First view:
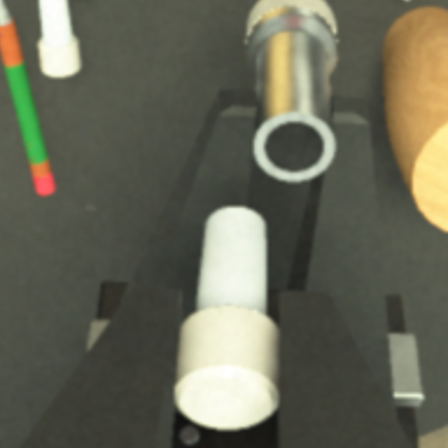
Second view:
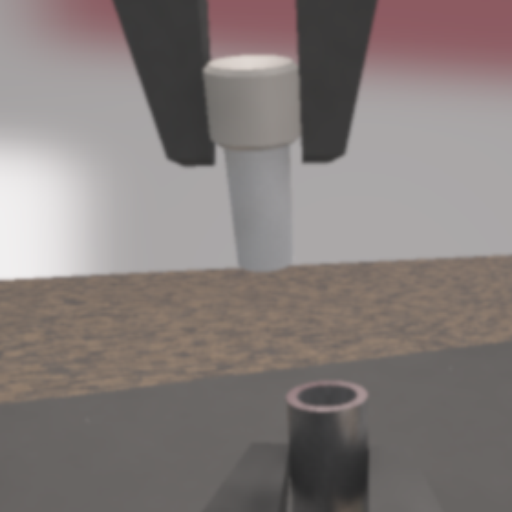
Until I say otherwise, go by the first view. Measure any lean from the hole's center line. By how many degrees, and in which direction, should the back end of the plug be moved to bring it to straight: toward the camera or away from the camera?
10.4°, toward the camera
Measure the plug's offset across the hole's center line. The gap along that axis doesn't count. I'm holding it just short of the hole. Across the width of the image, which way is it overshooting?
To the left.
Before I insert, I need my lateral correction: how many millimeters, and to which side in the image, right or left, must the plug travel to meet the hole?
10.7 mm, right
